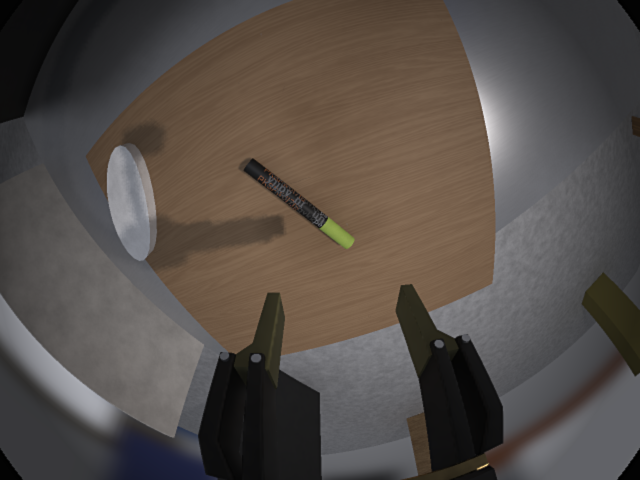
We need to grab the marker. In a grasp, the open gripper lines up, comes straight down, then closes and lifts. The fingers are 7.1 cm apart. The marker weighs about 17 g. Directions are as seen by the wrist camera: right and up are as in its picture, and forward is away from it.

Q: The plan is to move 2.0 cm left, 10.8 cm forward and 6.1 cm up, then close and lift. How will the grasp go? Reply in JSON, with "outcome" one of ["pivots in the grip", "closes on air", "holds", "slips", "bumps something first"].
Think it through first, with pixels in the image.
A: Open fingertips: (279, 220) and (346, 216)
Their height above the table: 1.4 cm
Way in: clear.
The fingers overlap it by 0.2 cm from their tips.
They meet a corner or a slope.
That's too steep for friction to hold.
Answer: {"outcome": "slips"}

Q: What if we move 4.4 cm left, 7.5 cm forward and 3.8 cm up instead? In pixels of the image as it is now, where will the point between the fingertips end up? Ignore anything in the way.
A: (286, 240)

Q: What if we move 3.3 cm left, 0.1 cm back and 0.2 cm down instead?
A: (287, 306)
